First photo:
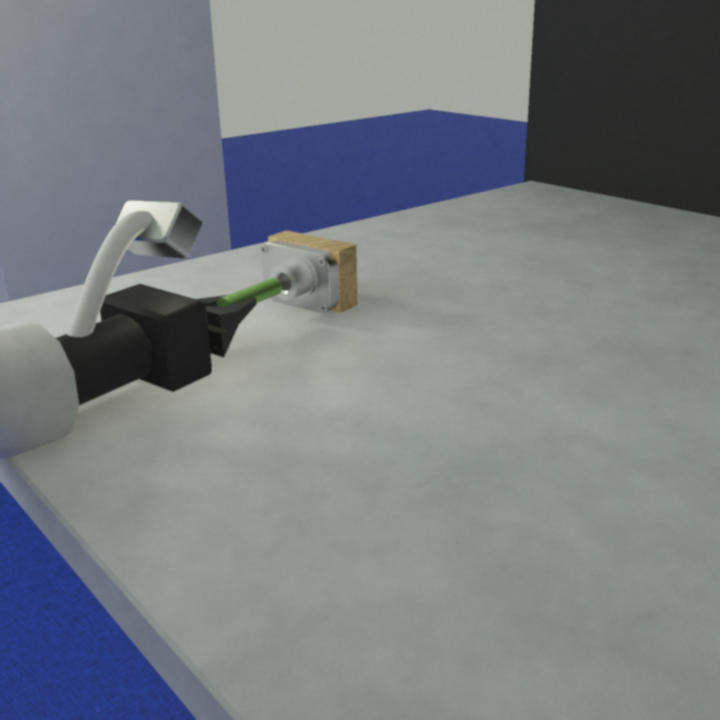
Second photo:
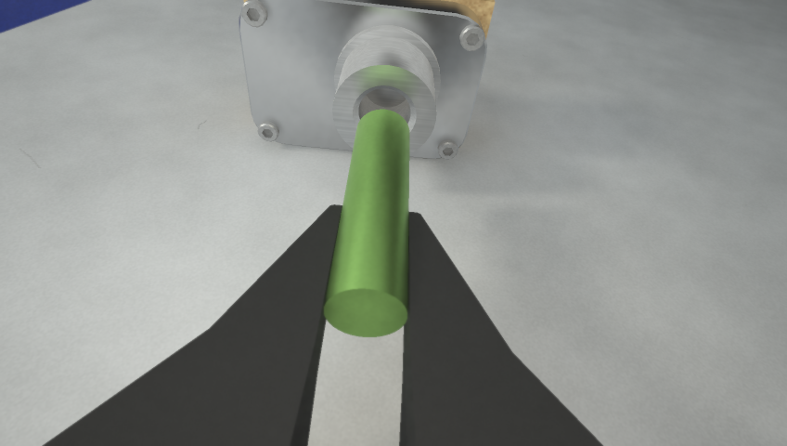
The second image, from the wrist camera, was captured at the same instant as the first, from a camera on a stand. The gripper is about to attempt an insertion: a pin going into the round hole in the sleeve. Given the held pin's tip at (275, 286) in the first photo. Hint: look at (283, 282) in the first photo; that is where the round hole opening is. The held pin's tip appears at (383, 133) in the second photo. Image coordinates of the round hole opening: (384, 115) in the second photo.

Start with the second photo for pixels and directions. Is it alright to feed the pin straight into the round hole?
Yes. It's lined up and straight, so push it straight in.
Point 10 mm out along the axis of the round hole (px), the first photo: (274, 286)
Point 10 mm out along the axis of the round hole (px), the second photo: (382, 136)
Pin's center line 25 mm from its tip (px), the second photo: (376, 197)
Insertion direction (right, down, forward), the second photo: [0.03, -0.69, 0.73]
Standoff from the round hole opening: 8.9 mm
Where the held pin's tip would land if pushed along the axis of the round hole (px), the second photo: (384, 115)
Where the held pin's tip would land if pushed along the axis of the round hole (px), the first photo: (283, 282)
